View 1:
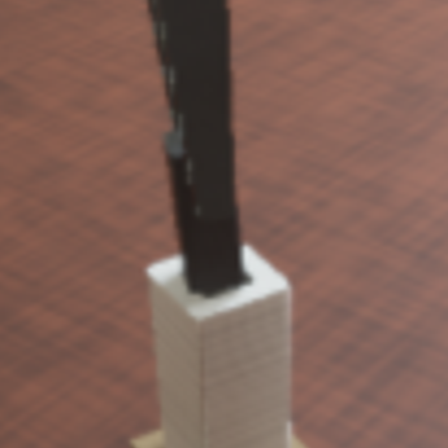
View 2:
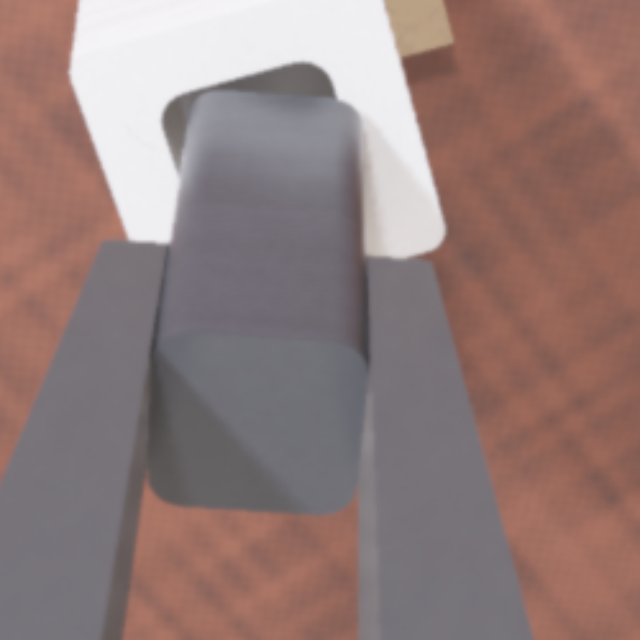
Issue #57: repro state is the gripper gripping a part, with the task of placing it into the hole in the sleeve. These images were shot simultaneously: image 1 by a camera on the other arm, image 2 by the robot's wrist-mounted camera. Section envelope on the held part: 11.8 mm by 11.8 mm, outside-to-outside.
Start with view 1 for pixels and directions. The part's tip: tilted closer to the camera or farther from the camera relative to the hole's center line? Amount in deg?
closer, 4 degrees

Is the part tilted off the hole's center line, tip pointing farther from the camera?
no

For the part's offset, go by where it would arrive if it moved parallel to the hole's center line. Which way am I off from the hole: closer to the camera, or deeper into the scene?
Closer to the camera.

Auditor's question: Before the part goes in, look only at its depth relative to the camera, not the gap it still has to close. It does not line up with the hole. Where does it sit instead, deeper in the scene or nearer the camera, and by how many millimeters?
Nearer the camera, 1 mm

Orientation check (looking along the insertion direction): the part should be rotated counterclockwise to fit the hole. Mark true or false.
True

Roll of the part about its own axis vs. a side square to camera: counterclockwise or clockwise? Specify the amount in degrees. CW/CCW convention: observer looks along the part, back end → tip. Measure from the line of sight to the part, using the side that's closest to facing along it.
Can't tell exactly from this view: somewhere between 2 degrees clockwise and 29 degrees counterclockwise. I'd look again from closer, or from another side.

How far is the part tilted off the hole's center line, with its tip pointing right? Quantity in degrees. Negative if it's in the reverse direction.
4

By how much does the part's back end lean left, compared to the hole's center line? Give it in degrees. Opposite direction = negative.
4
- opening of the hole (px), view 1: (217, 277)
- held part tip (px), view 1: (213, 276)
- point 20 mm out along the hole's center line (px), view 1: (212, 188)
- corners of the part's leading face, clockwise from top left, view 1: (179, 267), (237, 257), (248, 285), (189, 296)
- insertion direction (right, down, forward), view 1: [-0.01, 0.81, 0.59]
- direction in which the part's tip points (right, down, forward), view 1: [0.06, 0.84, 0.54]
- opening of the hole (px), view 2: (262, 154)
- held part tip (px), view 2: (272, 171)
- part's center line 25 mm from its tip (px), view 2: (258, 381)
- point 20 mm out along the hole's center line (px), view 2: (275, 299)
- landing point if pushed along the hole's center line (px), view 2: (272, 166)
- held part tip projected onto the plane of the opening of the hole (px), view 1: (214, 279)

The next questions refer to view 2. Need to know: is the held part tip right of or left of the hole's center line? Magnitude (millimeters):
right, 1 mm

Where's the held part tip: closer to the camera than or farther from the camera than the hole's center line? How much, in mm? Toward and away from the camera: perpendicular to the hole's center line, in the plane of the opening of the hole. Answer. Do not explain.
farther, 1 mm

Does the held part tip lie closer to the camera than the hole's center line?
no
